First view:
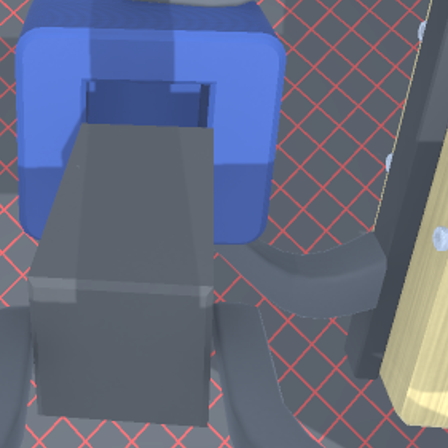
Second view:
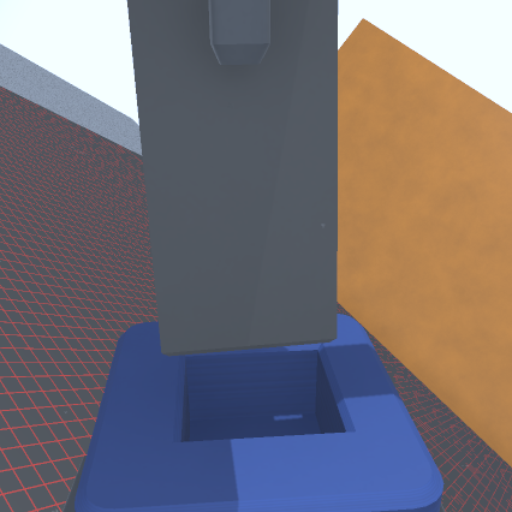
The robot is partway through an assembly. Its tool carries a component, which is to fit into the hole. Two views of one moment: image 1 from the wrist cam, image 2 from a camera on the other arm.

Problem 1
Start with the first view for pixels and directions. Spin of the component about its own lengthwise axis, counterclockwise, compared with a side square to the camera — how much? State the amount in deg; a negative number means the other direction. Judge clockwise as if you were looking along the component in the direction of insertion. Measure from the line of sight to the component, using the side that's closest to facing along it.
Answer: 8
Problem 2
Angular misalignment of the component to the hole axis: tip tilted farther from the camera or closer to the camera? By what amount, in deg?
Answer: 0°
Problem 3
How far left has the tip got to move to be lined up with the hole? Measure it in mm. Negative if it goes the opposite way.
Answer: 0
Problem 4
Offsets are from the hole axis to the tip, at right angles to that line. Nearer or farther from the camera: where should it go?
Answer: nearer
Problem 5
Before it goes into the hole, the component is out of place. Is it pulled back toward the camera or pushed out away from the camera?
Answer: Pushed out
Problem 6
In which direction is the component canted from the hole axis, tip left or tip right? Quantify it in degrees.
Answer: 7° right
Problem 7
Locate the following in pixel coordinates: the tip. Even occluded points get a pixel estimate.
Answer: (147, 180)
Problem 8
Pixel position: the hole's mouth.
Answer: (146, 140)
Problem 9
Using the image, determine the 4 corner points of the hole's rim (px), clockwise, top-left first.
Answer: (86, 83), (210, 86), (202, 194), (85, 192)
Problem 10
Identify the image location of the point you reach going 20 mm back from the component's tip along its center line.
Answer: (137, 247)
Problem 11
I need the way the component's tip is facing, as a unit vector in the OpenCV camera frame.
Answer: [0.10, -0.40, 0.91]
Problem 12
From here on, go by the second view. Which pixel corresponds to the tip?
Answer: (242, 320)
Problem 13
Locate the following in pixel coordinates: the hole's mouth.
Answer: (257, 385)
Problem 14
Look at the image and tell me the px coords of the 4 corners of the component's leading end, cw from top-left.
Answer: (171, 303), (298, 293), (329, 342), (169, 356)
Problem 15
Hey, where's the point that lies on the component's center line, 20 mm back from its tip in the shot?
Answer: (235, 182)
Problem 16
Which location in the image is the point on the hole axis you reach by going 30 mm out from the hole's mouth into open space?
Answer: (255, 194)
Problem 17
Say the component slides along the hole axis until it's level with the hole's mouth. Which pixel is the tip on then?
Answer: (243, 385)
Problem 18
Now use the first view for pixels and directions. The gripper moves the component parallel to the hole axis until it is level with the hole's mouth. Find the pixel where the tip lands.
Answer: (145, 151)
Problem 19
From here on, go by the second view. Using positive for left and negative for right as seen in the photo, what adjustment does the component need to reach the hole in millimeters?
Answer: -2 mm
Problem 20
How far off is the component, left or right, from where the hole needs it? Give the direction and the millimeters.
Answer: 2 mm left
